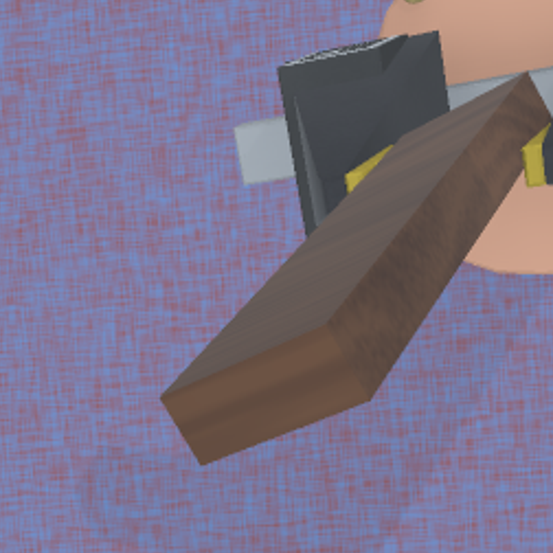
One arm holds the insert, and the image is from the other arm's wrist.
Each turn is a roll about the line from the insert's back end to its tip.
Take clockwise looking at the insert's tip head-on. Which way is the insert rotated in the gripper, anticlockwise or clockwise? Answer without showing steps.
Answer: Anticlockwise
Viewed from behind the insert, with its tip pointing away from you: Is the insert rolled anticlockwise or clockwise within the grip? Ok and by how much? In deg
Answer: Clockwise, 19 deg
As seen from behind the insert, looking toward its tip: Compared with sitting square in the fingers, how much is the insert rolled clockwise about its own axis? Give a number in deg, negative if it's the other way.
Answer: 19
